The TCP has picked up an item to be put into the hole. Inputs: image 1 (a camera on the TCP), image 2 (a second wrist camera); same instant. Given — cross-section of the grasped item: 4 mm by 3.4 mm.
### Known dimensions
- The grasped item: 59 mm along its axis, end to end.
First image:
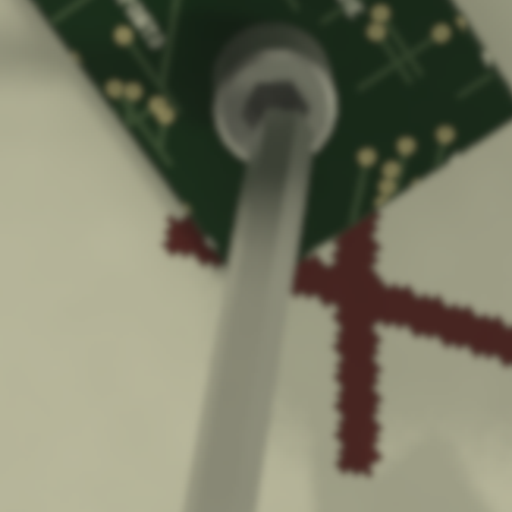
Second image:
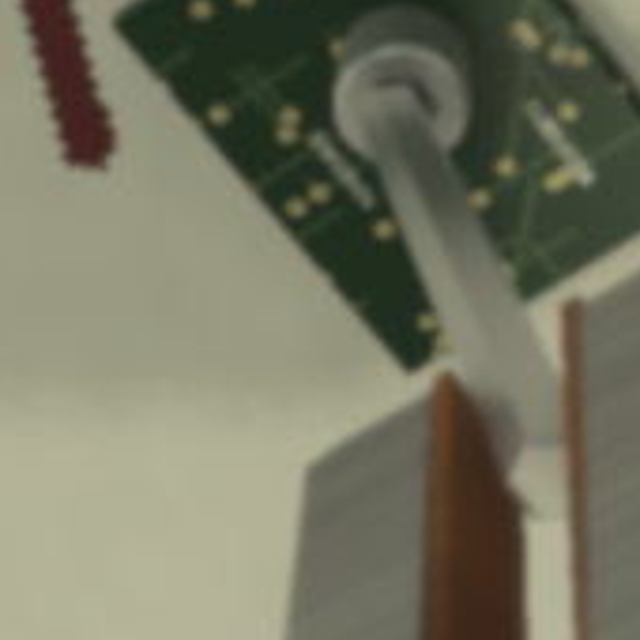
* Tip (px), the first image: (284, 131)
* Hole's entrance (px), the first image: (275, 111)
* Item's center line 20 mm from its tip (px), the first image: (252, 318)
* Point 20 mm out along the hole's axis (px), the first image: (292, 231)
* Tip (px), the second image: (392, 115)
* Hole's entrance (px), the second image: (401, 109)
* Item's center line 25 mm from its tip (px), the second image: (448, 238)
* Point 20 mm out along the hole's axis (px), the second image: (393, 280)
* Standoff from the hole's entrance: 2.0 mm
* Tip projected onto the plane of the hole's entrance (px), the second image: (393, 99)
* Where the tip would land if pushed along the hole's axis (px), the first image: (282, 120)

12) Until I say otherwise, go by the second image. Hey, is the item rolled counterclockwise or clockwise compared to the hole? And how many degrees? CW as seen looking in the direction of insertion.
Clockwise, 2 degrees

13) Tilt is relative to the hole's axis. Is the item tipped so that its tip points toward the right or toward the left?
Its tip points toward the left.

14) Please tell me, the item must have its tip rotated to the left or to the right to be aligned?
To the right.

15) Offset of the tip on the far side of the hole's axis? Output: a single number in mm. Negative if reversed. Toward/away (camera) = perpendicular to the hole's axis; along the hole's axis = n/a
-0.6

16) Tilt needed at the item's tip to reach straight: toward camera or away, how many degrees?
Toward, 13°

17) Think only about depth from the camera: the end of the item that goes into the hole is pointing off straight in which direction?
Away from the camera
